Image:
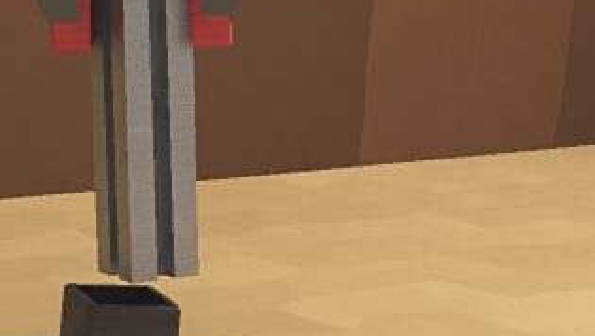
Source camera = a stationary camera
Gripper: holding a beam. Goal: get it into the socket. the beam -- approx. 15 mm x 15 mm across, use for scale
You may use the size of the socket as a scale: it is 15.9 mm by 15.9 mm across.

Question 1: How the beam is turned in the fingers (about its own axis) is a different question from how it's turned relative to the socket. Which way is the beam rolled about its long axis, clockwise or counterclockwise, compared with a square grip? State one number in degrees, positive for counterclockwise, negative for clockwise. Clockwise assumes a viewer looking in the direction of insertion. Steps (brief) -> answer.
Across its leading end, its midline runs from (114, 277) to (180, 269)
Square in the fingers, that would run from (110, 274) to (185, 272)
So it's rolled about 28° counterclockwise
Answer: 28
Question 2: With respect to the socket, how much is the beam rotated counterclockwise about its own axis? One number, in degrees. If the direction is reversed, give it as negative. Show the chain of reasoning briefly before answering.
Across its leading end, its midline runs from (114, 277) to (180, 269)
Matched to the socket, that would run from (112, 276) to (183, 270)
So it's rolled about 9° counterclockwise
Answer: 9
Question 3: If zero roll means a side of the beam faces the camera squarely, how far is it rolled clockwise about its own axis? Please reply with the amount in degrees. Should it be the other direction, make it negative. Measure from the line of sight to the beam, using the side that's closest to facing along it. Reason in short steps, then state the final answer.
Across its leading end, its midline runs from (114, 277) to (180, 269)
Square to the camera, that would run from (110, 274) to (185, 272)
So it's rolled about 28° counterclockwise
Answer: -28
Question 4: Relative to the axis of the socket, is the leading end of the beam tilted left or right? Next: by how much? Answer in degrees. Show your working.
Leading end at (148, 273)
50 mm back along its center line: (140, 29)
If it were straight, that would be at (171, 30)
The difference has a component of 31.1 px left
At about 5.09 px/mm, that's 31.1 / 5.09 = 6.1 mm
Its tail end leans asin(6.1 / 50) = 7° that way, so its leading end points right
Answer: Right, 7 degrees
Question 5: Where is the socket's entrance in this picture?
(122, 295)
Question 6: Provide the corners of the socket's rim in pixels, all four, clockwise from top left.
(73, 285), (146, 286), (172, 305), (96, 303)
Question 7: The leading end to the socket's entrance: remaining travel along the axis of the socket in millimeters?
5.2 mm
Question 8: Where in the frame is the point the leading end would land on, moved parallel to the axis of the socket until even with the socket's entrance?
(145, 298)
